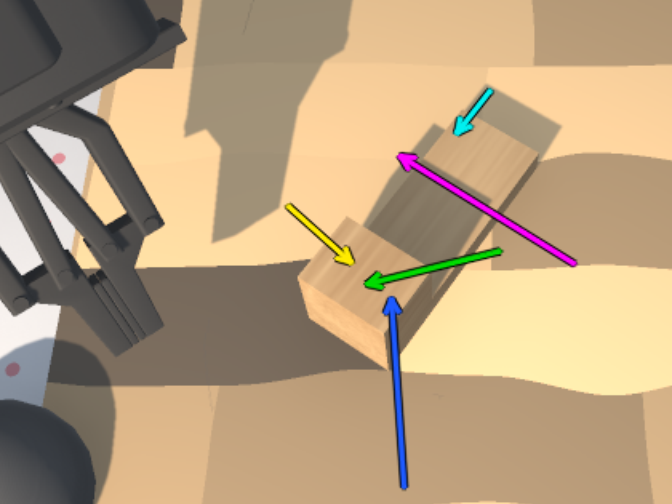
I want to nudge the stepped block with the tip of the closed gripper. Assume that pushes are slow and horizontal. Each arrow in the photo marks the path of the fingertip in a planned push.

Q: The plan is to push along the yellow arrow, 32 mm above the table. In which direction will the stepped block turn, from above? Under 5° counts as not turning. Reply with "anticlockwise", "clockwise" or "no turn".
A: anticlockwise
